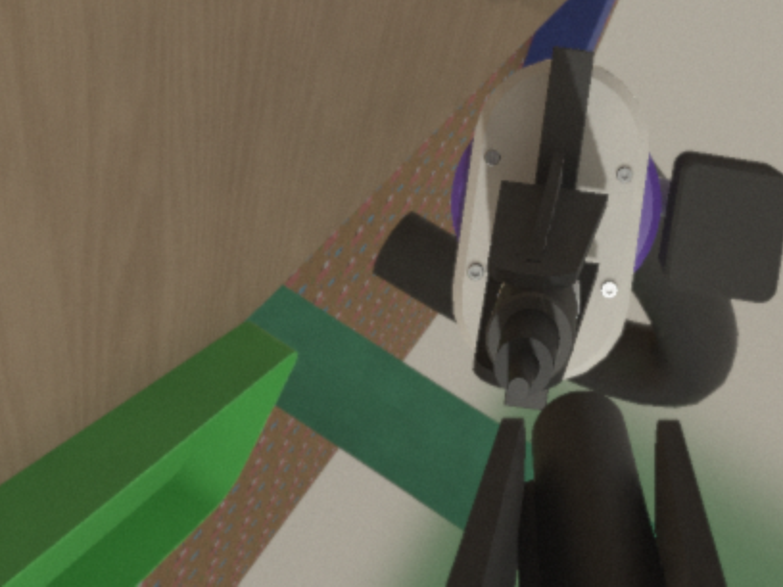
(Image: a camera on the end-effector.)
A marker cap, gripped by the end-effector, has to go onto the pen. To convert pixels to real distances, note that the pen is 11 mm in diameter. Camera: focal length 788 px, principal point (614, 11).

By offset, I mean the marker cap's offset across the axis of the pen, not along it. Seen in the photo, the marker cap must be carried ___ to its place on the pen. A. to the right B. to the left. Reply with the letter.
B
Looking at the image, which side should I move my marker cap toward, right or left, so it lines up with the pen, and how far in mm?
Left, 10 mm
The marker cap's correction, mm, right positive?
-10 mm
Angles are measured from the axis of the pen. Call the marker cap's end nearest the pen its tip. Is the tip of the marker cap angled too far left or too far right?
Too far left
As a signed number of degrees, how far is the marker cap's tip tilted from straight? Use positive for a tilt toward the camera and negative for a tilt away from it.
+8°
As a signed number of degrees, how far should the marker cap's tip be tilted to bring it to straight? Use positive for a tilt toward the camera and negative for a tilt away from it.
-8°
